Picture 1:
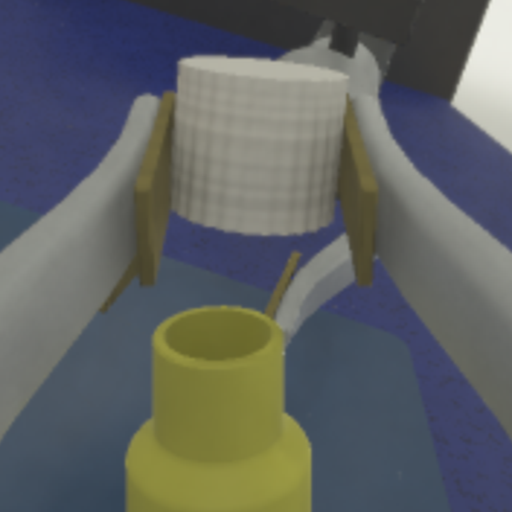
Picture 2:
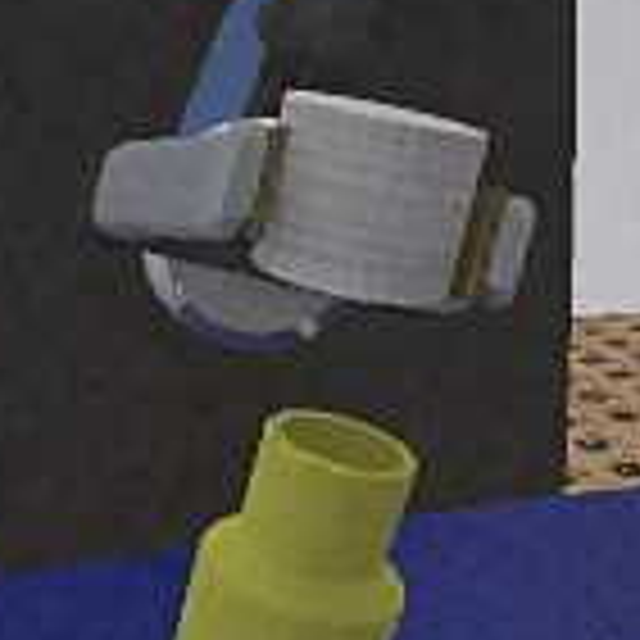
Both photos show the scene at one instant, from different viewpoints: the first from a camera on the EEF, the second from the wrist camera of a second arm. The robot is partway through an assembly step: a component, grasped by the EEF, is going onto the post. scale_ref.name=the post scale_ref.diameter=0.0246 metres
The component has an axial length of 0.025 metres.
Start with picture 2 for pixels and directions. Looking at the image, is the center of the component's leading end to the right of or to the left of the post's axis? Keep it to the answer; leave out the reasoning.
left

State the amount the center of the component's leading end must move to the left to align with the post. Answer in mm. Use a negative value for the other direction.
-7

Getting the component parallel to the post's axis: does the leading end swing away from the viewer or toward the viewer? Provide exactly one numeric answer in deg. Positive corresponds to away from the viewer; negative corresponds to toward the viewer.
-1

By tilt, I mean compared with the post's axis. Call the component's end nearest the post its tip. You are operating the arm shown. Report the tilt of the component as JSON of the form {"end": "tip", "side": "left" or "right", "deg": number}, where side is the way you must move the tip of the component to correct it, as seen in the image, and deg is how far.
{"end": "tip", "side": "left", "deg": 5}

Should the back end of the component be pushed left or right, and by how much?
Right, 5°

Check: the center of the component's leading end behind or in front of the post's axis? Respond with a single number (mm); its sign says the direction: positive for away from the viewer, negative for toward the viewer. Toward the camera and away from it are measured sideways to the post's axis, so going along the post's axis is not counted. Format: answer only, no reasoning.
2

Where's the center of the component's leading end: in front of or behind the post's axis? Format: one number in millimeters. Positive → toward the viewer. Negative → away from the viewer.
-2
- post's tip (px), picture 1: x=218, y=333
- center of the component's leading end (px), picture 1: x=251, y=206
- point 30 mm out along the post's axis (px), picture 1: x=217, y=175
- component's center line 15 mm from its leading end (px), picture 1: x=258, y=124
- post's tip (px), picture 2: x=343, y=442
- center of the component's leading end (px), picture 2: x=350, y=274
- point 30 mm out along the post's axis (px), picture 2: x=403, y=260
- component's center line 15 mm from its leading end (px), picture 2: x=372, y=178
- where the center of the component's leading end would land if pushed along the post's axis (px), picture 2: x=303, y=425
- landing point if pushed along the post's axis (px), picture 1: x=251, y=341

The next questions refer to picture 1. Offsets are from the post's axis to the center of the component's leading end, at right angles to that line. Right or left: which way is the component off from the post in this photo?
It's off to the right.

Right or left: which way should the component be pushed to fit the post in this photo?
It should be pushed to the left.
